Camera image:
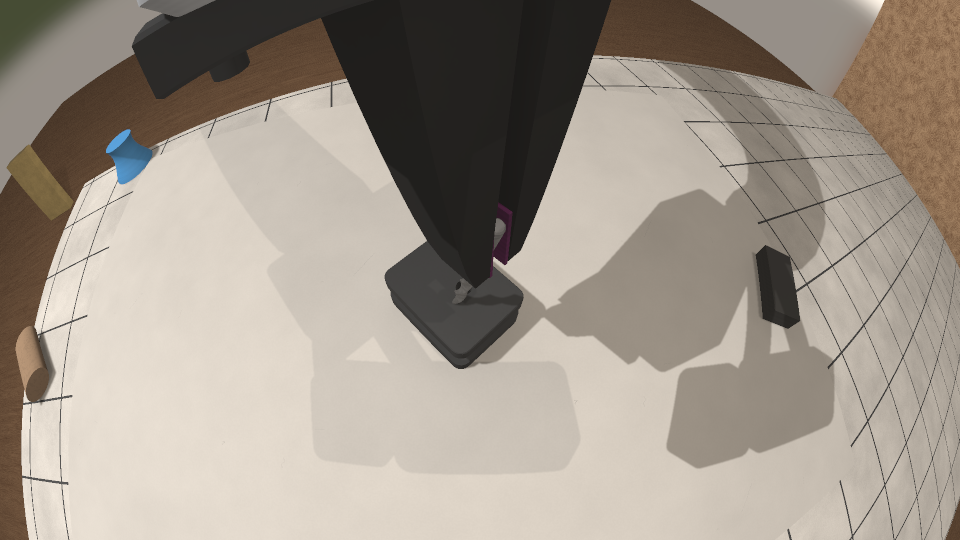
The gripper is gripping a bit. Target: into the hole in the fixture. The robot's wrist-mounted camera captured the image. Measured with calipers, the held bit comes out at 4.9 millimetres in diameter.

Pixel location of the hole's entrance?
[463, 287]
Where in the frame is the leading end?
[457, 299]
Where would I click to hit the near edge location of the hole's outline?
[463, 294]
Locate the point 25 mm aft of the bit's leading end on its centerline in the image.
[468, 277]
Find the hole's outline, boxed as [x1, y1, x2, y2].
[455, 280, 472, 294]
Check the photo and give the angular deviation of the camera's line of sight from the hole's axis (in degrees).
29
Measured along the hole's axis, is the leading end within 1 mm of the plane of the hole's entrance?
yes
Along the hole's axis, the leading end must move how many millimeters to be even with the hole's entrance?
0.4 mm
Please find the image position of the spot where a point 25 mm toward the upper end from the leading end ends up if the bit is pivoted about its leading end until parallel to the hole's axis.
[456, 266]
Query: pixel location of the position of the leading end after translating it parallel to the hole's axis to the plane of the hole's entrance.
[457, 300]
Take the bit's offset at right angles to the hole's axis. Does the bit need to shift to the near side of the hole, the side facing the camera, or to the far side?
far
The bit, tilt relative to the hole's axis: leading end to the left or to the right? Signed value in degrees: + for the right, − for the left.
-9
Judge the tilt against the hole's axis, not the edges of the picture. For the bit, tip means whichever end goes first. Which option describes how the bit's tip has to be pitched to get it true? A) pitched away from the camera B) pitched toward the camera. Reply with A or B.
B
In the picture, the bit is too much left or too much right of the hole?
Too much left
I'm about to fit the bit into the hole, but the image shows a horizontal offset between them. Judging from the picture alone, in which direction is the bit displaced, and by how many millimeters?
Left, 2.7 mm.
